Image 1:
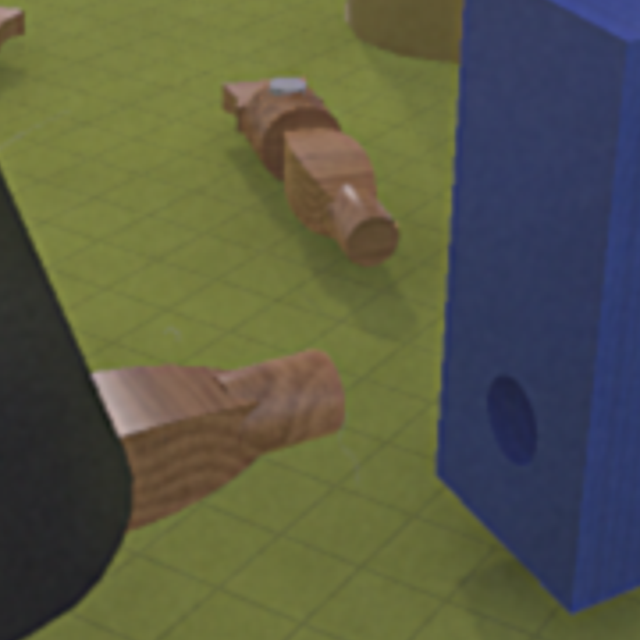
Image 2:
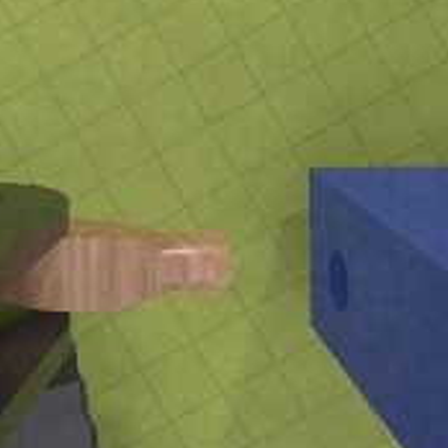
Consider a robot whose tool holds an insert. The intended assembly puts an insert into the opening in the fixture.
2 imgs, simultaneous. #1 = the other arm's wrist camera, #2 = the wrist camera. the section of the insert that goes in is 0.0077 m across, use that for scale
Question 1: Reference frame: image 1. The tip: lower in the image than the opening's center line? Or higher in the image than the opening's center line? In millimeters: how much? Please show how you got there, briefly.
Tip at (326, 390), opening at (512, 420)
Gap along the axis ≈ 17.1 mm
Pushed straight in, it lands at (488, 345)
Its miss has a component of 78.2 px toward the top of the picture
Scale that way ≈ 10.64 px/mm
Offset = 78.2 / 10.64 = 7.3 mm
=> higher, 7.3 mm

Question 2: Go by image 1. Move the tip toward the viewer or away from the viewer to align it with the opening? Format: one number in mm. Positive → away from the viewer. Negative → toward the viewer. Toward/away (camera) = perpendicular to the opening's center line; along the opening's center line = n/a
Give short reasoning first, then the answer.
Image 1: tip at (326, 390), opening at (512, 420)
Image 2: tip at (225, 260), opening at (338, 280)
Let g be the gap along the axis, d the offset away from image 1's camera, and s the offset downward in image 1
s ≈ -7.3 mm
In image 1 it looks 15.1 mm out along the axis: 0.88 g + 0.48 d + 0.01 s = 15.1
In image 2 it looks -2.8 mm across the axis (down is positive): -0.95 d + 0.3 s = -2.8
Solving: g = 16.9 mm, d = 0.6 mm
=> -0.6

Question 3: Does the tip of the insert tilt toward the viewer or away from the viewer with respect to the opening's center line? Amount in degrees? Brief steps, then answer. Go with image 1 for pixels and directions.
If it were straight, the insert would be seen about 67° from end-on
It's seen about 67° from end-on
Its back end leans 67 - 67 = 0°
=> 0 degrees
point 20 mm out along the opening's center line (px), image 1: (318, 480)
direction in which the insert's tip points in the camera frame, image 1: [0.79, -0.14, 0.59]
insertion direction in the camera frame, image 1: [0.80, -0.14, 0.59]
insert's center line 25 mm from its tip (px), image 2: (40, 264)
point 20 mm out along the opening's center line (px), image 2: (197, 282)
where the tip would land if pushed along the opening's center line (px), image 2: (350, 258)
